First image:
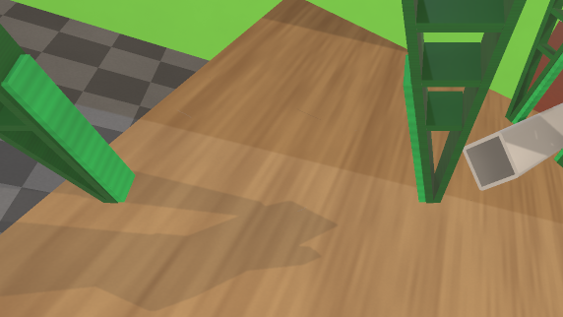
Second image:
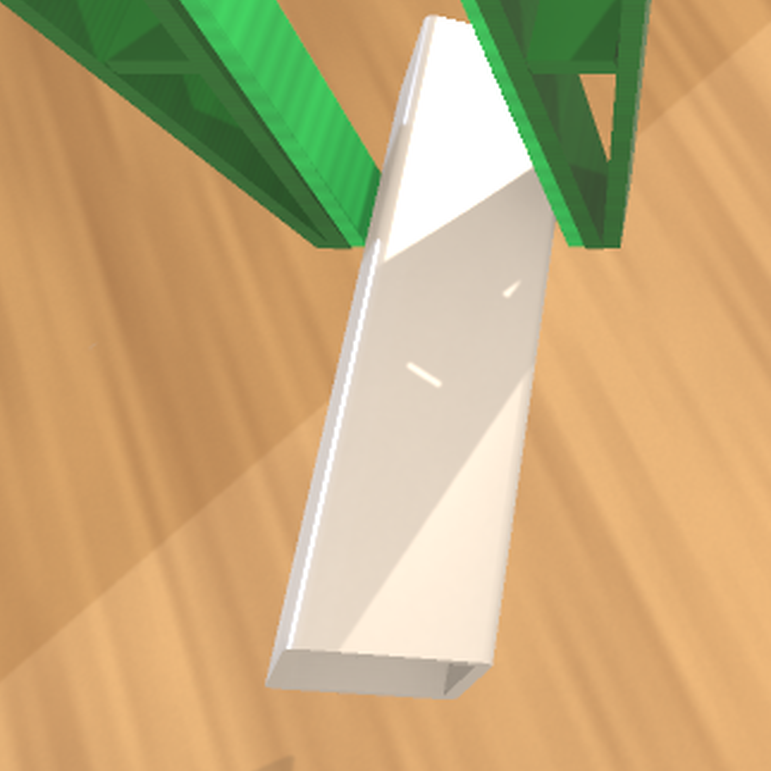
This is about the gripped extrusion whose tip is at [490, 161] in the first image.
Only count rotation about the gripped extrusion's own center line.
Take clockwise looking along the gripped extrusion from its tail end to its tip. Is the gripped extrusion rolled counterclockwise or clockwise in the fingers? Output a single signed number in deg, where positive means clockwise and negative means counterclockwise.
-28
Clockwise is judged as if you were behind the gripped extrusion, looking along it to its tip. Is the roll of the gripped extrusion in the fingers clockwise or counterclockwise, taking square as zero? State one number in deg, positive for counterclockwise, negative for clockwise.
+28
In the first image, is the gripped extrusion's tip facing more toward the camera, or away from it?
toward
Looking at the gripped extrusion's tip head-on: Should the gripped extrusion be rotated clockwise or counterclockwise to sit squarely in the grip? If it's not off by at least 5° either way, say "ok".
counterclockwise
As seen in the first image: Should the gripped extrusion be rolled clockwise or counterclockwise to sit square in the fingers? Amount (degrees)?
28° counterclockwise
